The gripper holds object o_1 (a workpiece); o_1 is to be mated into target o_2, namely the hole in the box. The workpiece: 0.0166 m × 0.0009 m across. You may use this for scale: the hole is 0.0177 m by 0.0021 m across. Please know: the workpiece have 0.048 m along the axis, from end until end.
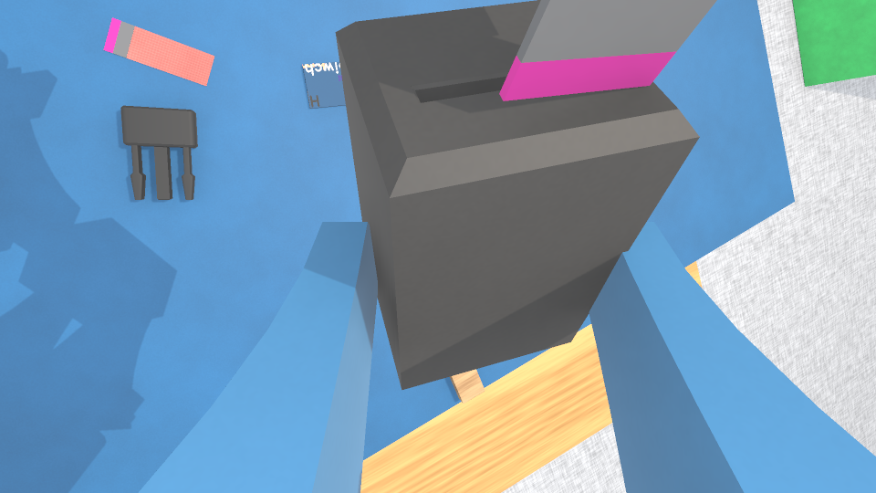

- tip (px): [579, 89]
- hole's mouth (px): [506, 80]
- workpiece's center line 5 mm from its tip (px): [608, 43]
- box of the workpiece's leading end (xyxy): [499, 79, 649, 101]
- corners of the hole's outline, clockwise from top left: [414, 87], [582, 62], [592, 74], [420, 100]
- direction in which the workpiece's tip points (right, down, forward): [-0.23, 0.48, 0.85]
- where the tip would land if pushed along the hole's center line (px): [575, 101]

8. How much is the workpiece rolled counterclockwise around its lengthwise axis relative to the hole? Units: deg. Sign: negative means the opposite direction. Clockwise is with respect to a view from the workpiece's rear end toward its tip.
4

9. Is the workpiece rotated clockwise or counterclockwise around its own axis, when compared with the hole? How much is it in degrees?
counterclockwise, 4°

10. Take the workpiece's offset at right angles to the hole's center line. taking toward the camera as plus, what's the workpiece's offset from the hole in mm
+1.1 mm

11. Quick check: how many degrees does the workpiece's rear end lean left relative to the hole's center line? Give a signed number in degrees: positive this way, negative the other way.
-12

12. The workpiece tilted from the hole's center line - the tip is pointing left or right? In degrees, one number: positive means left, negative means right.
12

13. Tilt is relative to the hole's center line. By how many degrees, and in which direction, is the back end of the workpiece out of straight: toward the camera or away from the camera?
3°, toward the camera
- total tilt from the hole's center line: 13°
